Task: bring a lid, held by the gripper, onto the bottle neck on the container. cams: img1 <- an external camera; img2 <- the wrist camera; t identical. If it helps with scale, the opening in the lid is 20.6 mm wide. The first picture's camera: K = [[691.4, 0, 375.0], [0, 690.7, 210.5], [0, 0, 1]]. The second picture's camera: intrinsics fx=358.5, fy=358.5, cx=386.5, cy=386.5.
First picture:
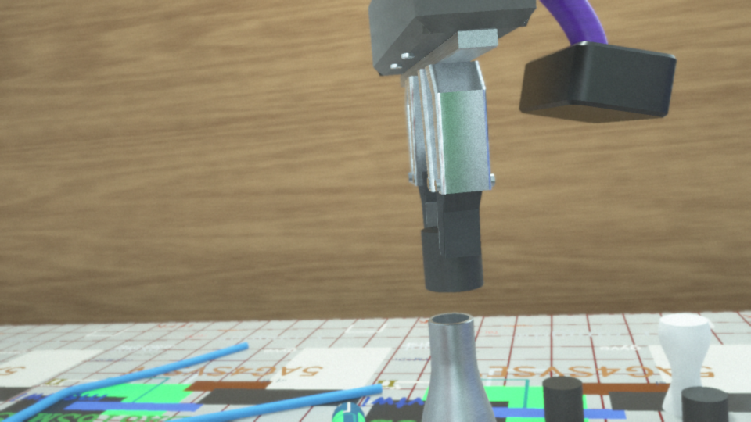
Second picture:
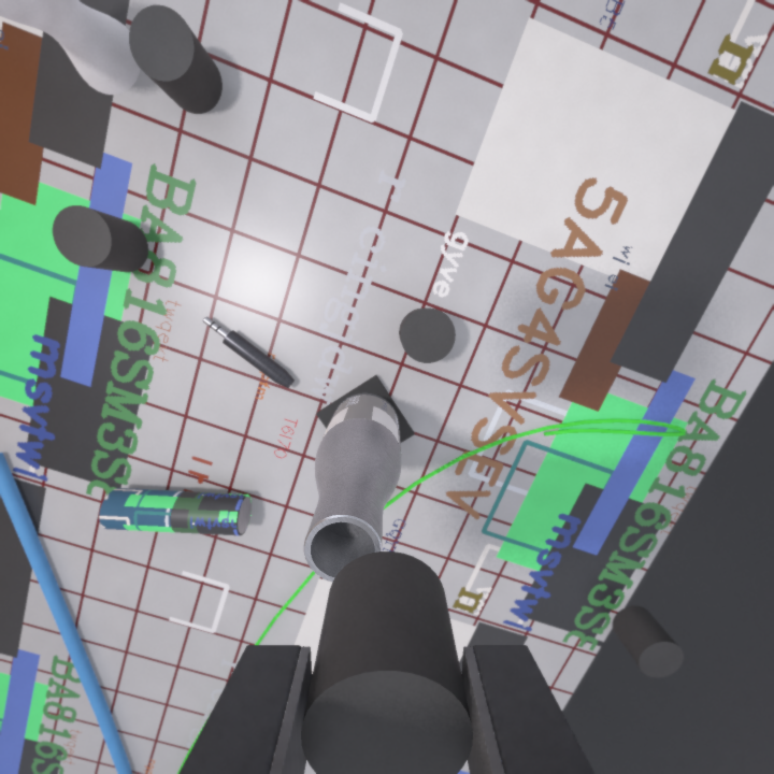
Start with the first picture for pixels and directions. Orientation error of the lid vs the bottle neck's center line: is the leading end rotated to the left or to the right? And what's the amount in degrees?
0°
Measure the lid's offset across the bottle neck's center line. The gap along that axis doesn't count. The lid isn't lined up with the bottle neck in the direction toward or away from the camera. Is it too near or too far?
Too near
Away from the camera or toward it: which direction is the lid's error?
Toward the camera.
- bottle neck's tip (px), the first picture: (450, 318)
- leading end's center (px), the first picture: (454, 286)
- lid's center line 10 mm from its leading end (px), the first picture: (452, 262)
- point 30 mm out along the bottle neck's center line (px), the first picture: (445, 250)
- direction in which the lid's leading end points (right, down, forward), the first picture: [0.09, 0.99, 0.10]
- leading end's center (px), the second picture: (386, 601)
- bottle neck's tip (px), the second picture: (342, 551)
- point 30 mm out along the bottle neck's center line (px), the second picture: (321, 667)
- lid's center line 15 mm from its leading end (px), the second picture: (386, 673)
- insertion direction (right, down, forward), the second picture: [0.00, -0.22, 0.98]
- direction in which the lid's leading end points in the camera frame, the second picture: [0.00, -0.22, 0.98]
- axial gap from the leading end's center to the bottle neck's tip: 16.5 mm
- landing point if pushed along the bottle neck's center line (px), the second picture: (386, 549)
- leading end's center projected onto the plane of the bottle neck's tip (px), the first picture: (457, 324)
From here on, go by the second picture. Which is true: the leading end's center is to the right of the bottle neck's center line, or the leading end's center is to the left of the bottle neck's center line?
right
